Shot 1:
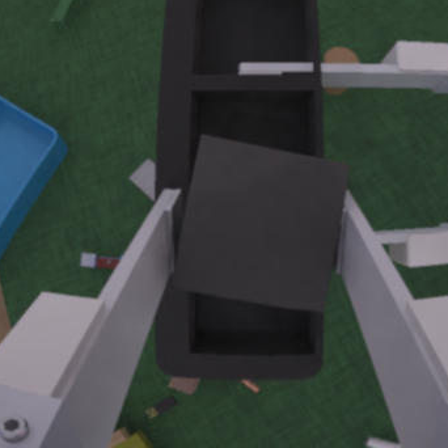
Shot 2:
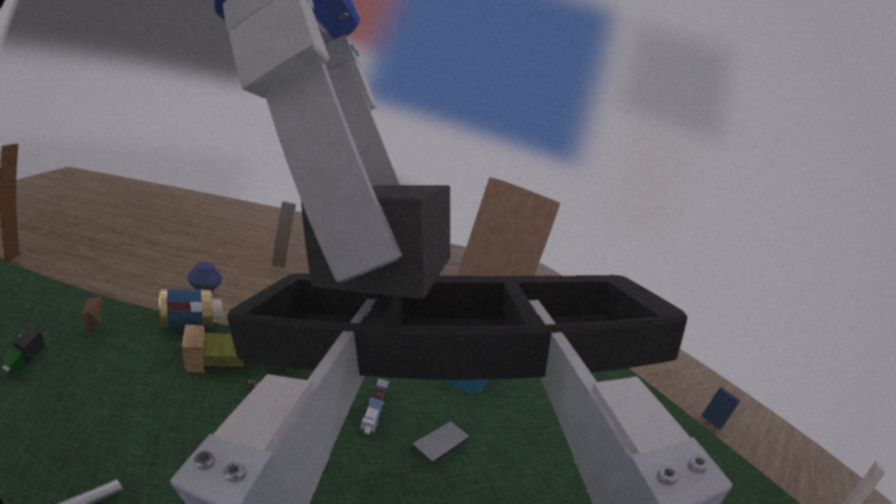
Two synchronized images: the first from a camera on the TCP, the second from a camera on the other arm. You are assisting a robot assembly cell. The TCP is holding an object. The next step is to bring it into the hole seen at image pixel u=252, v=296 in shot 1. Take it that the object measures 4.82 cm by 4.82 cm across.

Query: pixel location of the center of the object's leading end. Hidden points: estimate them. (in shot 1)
(252, 221)

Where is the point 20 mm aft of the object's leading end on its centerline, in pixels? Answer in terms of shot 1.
(257, 224)

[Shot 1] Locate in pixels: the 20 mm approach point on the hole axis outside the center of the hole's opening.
(251, 307)

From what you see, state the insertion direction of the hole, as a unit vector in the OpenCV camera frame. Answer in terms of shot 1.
[0.01, 0.21, 0.98]

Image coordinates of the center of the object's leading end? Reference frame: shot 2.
(386, 272)

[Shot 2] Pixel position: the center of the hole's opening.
(322, 296)

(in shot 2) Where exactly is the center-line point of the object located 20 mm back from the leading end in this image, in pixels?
(383, 227)

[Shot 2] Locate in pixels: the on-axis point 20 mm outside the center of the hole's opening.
(318, 255)

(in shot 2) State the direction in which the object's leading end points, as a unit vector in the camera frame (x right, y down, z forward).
[0.00, 0.95, 0.30]

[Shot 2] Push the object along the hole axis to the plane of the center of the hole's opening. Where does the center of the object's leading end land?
(388, 299)

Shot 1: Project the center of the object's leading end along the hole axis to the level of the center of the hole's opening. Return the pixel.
(252, 220)

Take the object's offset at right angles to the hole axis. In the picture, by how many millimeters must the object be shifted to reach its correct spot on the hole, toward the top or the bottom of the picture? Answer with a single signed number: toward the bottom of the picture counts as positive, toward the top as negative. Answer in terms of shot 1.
+33 mm

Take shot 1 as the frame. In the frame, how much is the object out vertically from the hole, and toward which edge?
33 mm, toward the top edge

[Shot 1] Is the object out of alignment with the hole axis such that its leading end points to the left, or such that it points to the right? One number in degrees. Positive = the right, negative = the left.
-6

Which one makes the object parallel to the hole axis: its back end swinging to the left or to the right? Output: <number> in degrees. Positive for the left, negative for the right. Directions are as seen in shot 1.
+6

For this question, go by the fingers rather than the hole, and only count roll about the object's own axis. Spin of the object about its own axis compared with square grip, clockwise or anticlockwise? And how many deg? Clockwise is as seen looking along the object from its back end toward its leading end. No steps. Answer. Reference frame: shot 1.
Clockwise, 11°

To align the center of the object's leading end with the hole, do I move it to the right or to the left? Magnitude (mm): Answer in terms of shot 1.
0 mm

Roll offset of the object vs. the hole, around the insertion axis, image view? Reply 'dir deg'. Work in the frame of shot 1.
cw 11

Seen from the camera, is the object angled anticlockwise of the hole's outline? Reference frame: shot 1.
No
